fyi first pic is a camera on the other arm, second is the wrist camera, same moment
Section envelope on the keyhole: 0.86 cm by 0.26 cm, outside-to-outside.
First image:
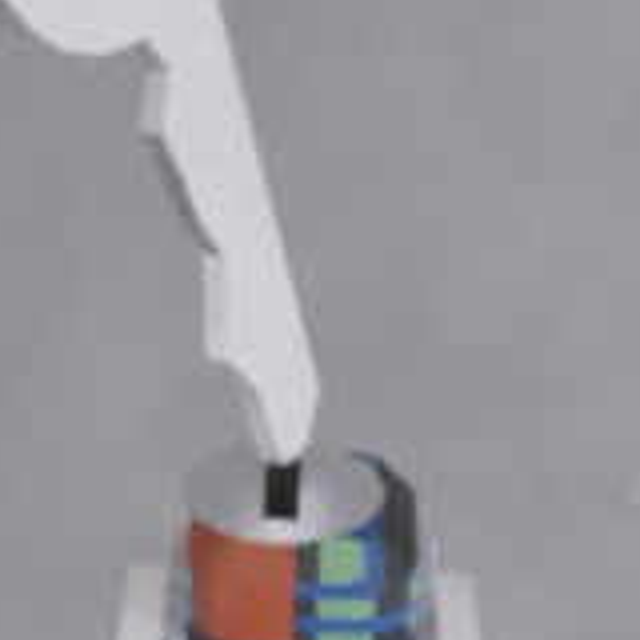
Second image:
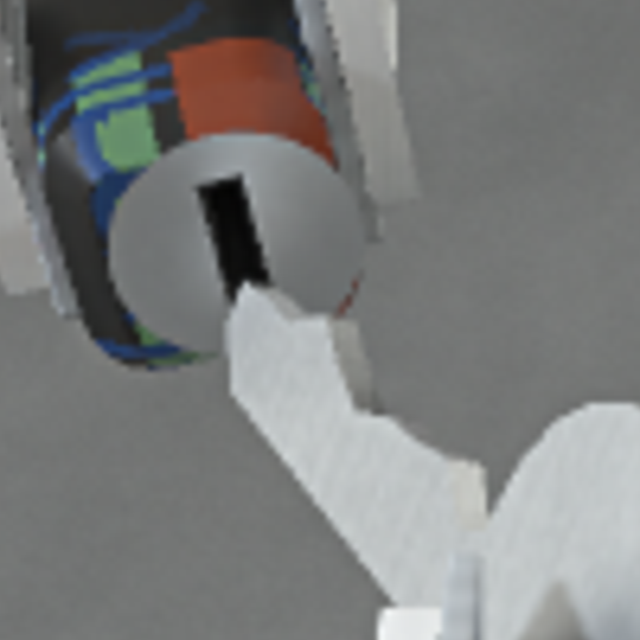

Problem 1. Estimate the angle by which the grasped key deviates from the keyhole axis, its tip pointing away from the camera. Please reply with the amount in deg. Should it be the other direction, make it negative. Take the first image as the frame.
-1
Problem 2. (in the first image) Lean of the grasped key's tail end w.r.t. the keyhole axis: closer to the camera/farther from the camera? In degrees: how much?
Farther, 1 deg
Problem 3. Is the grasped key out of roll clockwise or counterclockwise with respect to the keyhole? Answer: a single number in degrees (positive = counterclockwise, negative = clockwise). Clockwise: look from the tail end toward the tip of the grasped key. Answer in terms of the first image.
-36
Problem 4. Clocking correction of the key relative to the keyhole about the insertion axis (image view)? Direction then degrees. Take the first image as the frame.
CCW 36 deg
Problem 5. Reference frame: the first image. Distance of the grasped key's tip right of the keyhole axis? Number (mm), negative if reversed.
0
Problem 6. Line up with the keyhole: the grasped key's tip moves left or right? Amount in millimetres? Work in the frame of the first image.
0 mm
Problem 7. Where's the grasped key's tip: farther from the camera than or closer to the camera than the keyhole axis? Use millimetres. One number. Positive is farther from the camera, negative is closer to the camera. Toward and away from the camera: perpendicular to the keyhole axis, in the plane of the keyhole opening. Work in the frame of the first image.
+3
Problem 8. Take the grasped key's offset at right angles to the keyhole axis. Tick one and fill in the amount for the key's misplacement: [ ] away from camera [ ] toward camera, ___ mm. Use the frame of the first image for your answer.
Away from camera, 3 mm
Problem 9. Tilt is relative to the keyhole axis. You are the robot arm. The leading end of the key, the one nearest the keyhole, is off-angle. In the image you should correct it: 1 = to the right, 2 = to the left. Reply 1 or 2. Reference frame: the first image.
2
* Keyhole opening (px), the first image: (282, 489)
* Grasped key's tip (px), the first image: (284, 453)
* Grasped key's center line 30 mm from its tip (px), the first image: (170, 42)
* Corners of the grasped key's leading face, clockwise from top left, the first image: (263, 459), (283, 442), (305, 446), (284, 463)
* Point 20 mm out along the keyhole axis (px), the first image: (290, 218)
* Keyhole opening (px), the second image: (237, 246)
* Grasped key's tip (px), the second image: (251, 304)
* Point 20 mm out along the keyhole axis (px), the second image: (275, 444)
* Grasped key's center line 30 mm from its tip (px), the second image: (471, 574)
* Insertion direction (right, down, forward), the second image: [-0.19, -0.57, 0.80]
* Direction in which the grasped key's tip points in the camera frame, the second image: [-0.44, -0.50, 0.75]
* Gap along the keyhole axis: 1 mm
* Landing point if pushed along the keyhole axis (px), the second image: (249, 293)
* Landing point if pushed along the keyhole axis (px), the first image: (284, 468)
